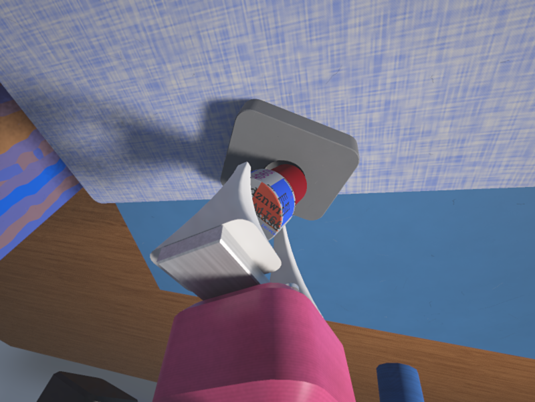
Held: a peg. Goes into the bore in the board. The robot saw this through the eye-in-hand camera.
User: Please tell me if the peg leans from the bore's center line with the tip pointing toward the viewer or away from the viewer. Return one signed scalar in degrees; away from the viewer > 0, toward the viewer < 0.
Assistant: 19

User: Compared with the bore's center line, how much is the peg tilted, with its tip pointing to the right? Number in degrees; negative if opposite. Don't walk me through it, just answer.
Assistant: 17

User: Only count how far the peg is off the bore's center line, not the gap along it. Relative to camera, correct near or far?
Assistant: Far

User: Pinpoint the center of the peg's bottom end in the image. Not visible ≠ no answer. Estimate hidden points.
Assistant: (288,183)

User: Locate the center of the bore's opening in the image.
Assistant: (283,179)

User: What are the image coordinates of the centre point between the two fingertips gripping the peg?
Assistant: (263,195)

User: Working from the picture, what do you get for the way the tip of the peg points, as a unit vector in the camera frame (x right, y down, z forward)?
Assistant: [0.44, -0.31, 0.85]

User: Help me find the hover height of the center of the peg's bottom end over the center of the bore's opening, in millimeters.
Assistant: 7.9

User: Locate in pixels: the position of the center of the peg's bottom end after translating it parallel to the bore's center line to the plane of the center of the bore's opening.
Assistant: (289,177)
